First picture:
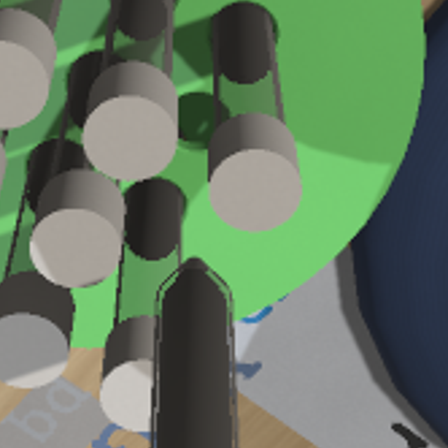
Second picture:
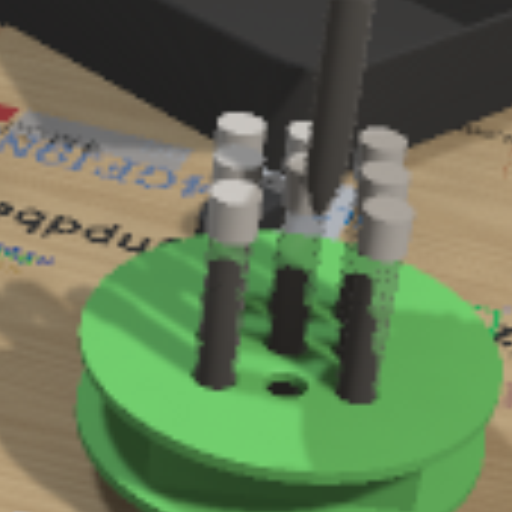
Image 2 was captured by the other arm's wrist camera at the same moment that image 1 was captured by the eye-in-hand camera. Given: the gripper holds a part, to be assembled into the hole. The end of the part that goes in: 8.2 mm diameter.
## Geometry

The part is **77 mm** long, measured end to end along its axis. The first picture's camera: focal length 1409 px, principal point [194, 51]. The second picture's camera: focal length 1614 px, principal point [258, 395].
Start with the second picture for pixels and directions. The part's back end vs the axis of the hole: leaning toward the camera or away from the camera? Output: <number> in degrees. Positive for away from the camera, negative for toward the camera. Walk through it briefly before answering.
Tip at [317, 216]
30 mm back along its center line: [339, 72]
If it were straight, that would be at [339, 72]
The difference has a component of 0.0 px toward the camera
At about 2.32 px/mm, that's 0.0 / 2.32 = 0.0 mm
Its back end leans asin(0.0 / 30) = 0° that way
So: 0

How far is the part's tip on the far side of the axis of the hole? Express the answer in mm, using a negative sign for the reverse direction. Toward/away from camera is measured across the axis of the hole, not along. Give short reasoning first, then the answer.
The second picture: tip at [317, 216], hole at [285, 383]
The first picture: tip at [194, 264], hole at [196, 122]
Let g be the gap along the axis, d the offset away from the second picture's camera, and s the offset to the right in the second picture
s ≈ 1.4 mm
In the second picture it looks 32.6 mm out along the axis: 0.82 g + 0.58 d = 32.6
In the first picture it looks -0.3 mm across the axis (right is positive): -0.87 d + 0.49 s = -0.3
Solving: g = 39.0 mm, d = 1.1 mm
So: 1.1
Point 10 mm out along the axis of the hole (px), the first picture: [196, 156]
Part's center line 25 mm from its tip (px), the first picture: [194, 405]
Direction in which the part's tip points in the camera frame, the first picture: [0.00, -0.39, 0.92]
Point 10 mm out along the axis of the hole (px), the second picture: [291, 343]
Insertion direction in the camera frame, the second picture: [-0.11, 0.80, 0.59]
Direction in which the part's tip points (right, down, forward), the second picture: [-0.11, 0.80, 0.59]
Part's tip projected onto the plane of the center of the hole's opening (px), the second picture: [292, 381]
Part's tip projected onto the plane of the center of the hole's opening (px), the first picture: [194, 111]
